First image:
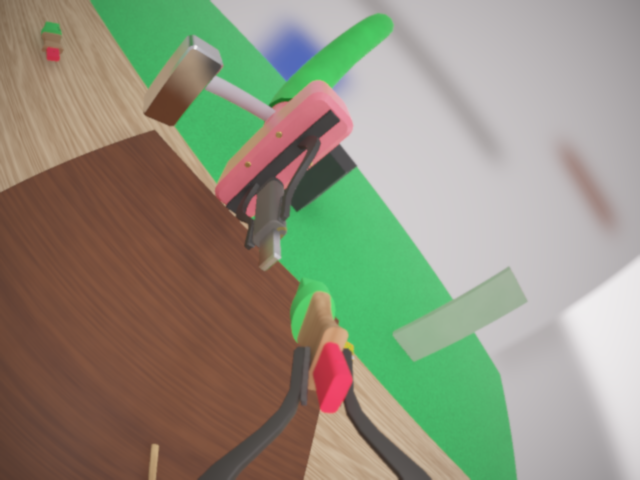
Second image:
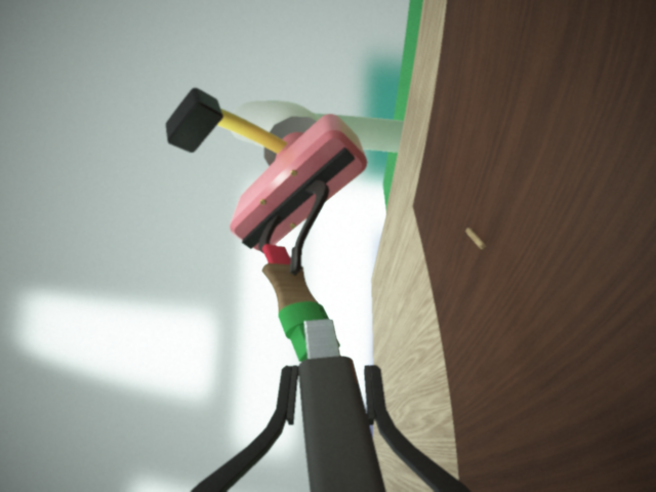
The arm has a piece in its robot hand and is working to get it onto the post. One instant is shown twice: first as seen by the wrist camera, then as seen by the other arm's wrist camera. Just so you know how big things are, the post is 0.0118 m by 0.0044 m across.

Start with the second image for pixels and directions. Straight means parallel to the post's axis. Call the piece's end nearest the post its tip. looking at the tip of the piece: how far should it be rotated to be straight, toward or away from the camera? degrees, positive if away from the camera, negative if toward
-16°
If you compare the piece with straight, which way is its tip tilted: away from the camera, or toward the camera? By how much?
Away from the camera, 16 degrees
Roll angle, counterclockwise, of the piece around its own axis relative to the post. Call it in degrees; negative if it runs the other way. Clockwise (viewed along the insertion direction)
25
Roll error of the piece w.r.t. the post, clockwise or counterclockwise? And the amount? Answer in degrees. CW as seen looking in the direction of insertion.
Counterclockwise, 25°
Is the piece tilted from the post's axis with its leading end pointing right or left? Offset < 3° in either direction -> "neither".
Right
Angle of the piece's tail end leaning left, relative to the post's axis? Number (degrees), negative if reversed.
14
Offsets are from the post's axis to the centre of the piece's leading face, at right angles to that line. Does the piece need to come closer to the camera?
Yes.
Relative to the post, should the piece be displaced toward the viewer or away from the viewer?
Toward the viewer
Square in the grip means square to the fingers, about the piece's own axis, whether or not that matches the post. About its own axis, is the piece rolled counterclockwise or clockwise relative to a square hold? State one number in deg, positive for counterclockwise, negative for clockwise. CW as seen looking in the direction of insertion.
-18
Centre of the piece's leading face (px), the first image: (306, 296)
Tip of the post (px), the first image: (269, 264)
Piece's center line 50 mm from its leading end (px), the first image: (322, 351)
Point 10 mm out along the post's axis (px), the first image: (269, 278)
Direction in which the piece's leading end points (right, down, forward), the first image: [-0.15, -0.21, 0.97]
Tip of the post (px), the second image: (318, 322)
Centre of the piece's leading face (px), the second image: (320, 354)
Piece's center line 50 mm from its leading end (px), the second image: (286, 277)
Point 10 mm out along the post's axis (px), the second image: (316, 306)
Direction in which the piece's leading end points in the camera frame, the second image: [0.39, 0.65, -0.65]
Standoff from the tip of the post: 4.6 mm
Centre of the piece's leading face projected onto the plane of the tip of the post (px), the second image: (321, 361)
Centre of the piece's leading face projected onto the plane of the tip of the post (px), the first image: (305, 290)
